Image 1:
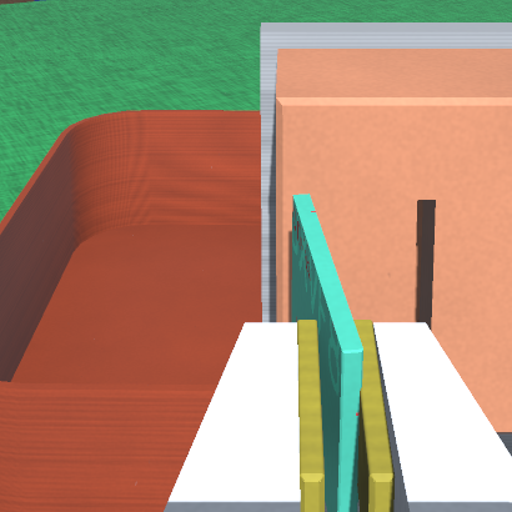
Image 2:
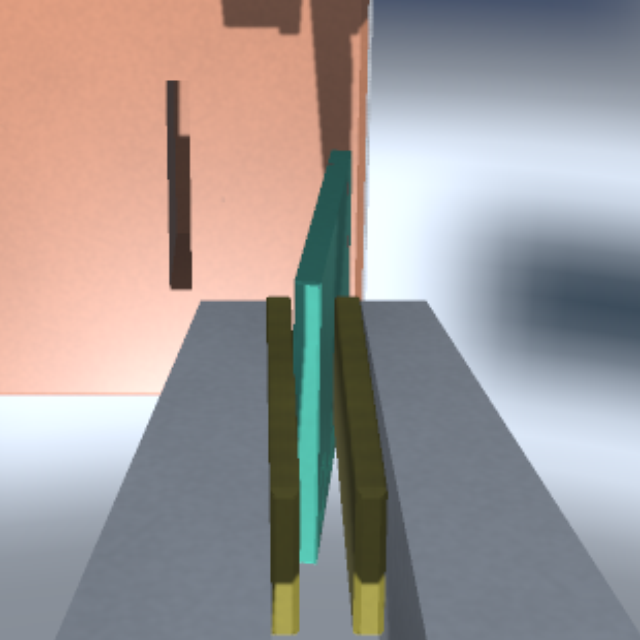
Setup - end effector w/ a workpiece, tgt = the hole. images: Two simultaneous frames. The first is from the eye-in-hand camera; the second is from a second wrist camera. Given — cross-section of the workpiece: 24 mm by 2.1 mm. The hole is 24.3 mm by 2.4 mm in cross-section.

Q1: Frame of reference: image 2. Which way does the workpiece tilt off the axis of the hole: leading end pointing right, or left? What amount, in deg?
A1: Right, 8°
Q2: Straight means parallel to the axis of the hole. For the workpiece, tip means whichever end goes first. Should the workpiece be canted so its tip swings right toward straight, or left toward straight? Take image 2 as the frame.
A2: Left
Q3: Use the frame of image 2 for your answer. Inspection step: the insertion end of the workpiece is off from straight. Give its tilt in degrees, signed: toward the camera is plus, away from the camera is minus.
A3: -6°
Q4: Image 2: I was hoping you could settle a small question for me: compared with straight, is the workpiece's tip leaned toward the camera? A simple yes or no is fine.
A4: No
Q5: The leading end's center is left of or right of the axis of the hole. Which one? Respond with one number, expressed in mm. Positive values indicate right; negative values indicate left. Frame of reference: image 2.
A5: 17
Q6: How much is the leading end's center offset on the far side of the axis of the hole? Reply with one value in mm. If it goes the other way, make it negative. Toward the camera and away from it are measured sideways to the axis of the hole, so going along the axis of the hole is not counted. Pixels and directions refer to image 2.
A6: 5
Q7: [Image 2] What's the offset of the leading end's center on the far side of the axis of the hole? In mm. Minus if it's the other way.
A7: 5
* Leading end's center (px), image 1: (299, 278)
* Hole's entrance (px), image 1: (423, 284)
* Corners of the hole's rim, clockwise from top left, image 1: (417, 199), (435, 199), (430, 365), (412, 365)
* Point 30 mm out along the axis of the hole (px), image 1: (457, 414)
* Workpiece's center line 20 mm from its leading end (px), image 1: (328, 377)
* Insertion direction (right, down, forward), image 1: [0.00, -0.24, 0.97]
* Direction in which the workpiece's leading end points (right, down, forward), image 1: [-0.15, -0.33, 0.93]
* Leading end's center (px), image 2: (339, 262)
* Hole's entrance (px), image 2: (179, 187)
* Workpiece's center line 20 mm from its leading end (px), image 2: (320, 354)
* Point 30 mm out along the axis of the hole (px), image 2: (159, 344)
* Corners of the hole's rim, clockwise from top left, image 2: (165, 80), (189, 80), (192, 289), (169, 289)
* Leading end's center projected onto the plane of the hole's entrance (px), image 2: (335, 227)
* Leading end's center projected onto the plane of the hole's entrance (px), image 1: (299, 252)
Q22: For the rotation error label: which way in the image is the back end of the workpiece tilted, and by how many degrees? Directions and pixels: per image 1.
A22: Right, 7°
